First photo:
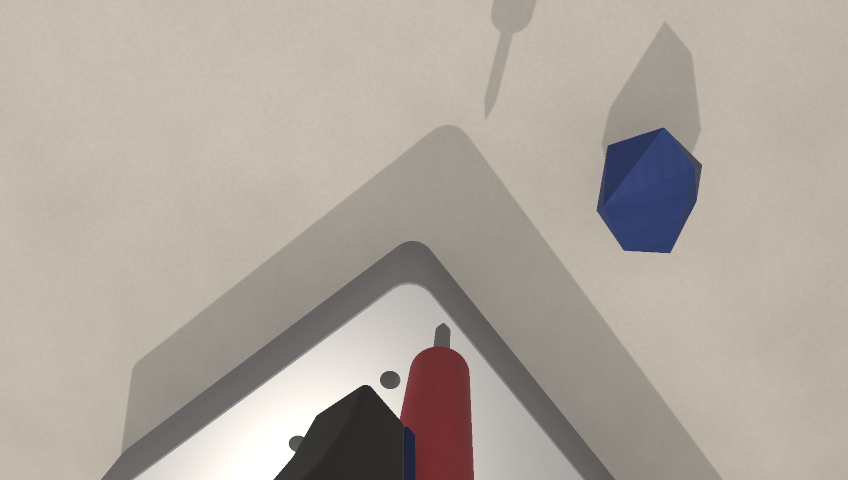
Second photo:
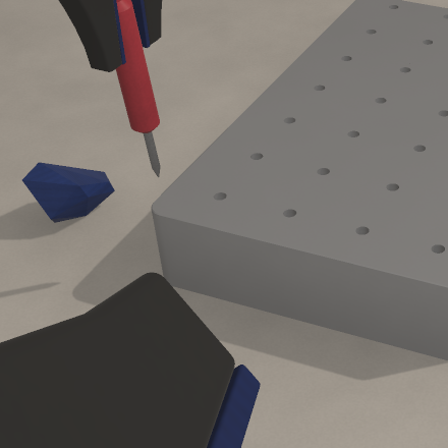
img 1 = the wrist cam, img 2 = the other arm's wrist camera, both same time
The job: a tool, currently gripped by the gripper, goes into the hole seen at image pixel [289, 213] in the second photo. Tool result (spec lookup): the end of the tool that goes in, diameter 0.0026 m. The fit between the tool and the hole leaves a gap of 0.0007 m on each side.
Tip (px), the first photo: (443, 323)
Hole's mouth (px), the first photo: (298, 444)
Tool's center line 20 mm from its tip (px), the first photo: (439, 373)
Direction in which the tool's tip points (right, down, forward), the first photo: [0.06, -0.20, 0.98]
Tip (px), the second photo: (158, 177)
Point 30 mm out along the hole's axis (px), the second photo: (282, 129)
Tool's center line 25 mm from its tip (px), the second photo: (142, 111)
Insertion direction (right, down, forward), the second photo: [-0.02, 0.81, 0.59]
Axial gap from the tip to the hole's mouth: 6.6 mm
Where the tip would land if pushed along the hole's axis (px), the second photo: (161, 194)
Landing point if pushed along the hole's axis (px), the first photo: (442, 309)
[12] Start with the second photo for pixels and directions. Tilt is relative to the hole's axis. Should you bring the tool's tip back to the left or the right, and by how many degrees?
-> The left, 3°
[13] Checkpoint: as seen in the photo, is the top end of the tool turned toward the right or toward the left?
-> left
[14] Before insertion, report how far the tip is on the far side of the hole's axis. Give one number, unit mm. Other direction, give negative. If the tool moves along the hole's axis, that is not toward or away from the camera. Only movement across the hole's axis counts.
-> 17.9
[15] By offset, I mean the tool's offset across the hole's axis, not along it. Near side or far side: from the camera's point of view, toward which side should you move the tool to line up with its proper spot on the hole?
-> Near side
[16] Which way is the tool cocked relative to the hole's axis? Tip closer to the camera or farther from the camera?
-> Farther
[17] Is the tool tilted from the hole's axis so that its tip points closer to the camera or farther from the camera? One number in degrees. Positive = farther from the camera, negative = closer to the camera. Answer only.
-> 5
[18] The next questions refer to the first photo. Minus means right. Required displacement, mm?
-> 22.7 mm
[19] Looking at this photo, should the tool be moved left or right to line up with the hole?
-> It should be moved left.
